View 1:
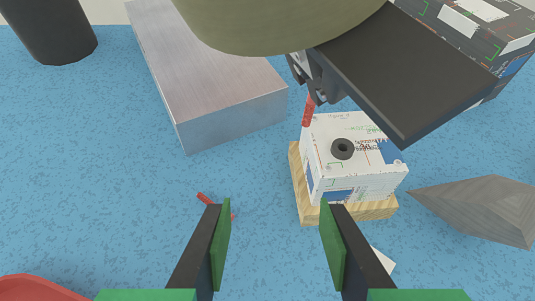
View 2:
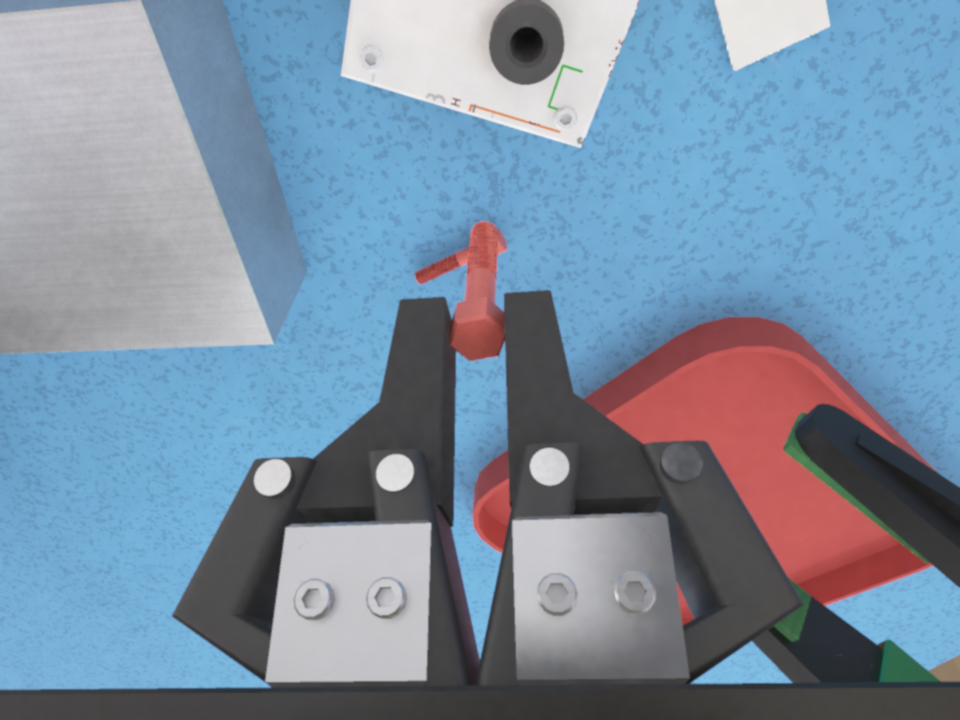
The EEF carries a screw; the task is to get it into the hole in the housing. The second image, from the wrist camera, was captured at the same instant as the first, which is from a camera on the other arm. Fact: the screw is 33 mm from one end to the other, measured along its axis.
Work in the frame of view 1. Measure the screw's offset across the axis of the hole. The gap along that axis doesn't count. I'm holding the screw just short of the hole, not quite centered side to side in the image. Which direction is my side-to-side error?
Leftward.

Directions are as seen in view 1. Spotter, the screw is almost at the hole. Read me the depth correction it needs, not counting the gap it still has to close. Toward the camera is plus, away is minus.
-12 mm

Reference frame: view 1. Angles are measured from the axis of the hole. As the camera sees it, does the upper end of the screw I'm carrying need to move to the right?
No

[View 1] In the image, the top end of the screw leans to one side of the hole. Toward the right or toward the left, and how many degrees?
Toward the right, 3°
